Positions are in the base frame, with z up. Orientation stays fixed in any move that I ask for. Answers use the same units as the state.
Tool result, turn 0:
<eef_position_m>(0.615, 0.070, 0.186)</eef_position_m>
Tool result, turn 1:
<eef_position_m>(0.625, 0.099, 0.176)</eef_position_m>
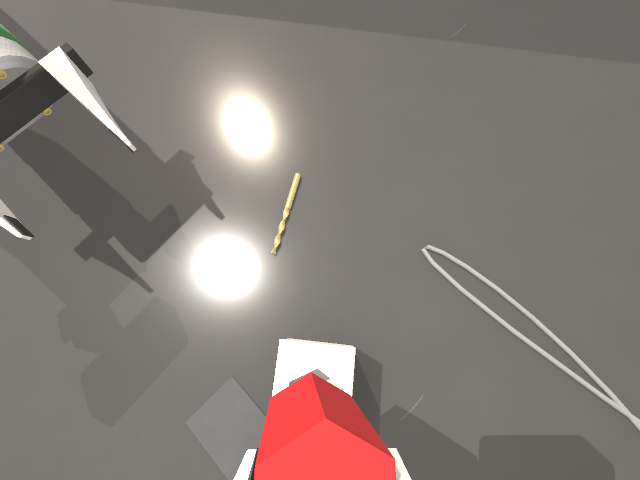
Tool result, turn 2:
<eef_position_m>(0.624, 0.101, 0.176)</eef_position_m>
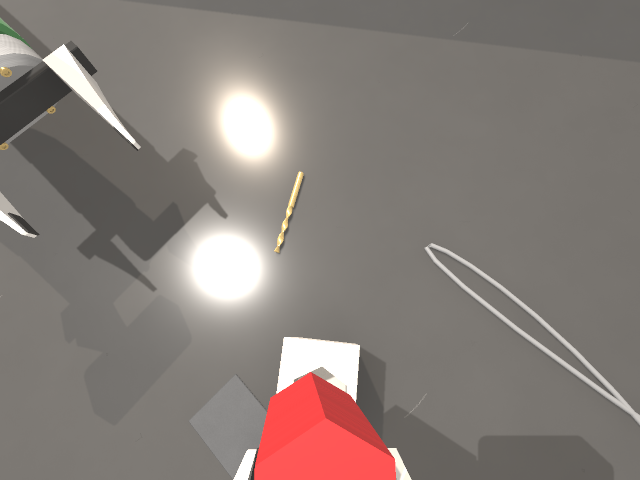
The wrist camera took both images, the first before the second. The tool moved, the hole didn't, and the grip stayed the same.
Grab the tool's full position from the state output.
(0.624, 0.101, 0.176)
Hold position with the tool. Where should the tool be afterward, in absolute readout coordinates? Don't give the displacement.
(0.624, 0.101, 0.176)
